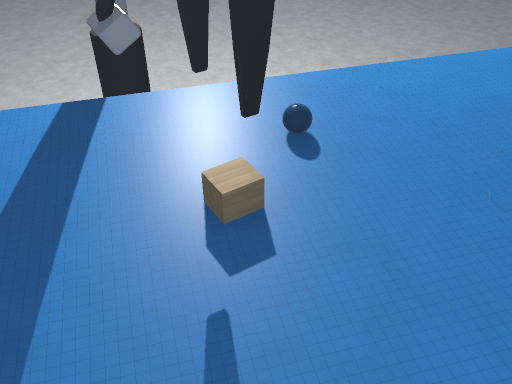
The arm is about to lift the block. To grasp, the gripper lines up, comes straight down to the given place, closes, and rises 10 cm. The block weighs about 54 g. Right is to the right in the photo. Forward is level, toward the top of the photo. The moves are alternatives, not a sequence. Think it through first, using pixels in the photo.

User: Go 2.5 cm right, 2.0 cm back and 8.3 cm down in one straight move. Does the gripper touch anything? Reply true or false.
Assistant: Path of the gripper's tip: [223, 91] to [249, 171]
Height above the table: 12.1 cm to 3.7 cm
Nothing is in the way.
Answer: false

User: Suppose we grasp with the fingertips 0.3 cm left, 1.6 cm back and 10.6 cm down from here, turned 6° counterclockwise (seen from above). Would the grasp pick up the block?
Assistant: Open fingertips: [200, 163] and [250, 211]
Their height above the table: 1.5 cm
Way in: clear.
The fingers overlap it by 2.5 cm from their tips.
Width at the pads: 4.3 cm
Once gripped, the pads press on it head-on.
Weight: about 54 g
Center of mass: [233, 189], 0.2 cm horizontally from the middle of where it's gripped
The pads can hold that.
Answer: Yes.

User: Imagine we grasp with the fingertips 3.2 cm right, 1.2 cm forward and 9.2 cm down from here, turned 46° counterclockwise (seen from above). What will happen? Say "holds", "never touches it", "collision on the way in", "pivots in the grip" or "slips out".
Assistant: Open fingertips: [212, 154] and [300, 166]
Their height above the table: 2.9 cm
Way in: clear.
Between the pads: nothing. They close 0.5 cm to the side of it.
Answer: never touches it

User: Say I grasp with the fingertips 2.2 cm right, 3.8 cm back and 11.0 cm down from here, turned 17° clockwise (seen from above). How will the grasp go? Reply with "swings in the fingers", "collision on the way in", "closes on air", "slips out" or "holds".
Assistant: Open fingertips: [237, 174] and [257, 234]
Their height above the table: 1.0 cm
Way in: clear.
The fingers overlap it by 3.0 cm from their tips.
Width at the pads: 4.6 cm
Once gripped, the pads press on it about 5° from head-on.
Weight: about 54 g
Center of mass: [233, 189], 1.4 cm horizontally from the middle of where it's gripped
The pads can hold that.
Answer: holds

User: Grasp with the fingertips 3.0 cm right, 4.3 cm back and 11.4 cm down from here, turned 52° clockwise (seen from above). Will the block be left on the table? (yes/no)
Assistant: Open fingertips: [234, 239] and [270, 180]
Their height above the table: 0.7 cm
Way in: clear.
The fingers overlap it by 3.4 cm from their tips.
They meet a corner or a slope.
That's too steep for friction to hold.
Answer: yes
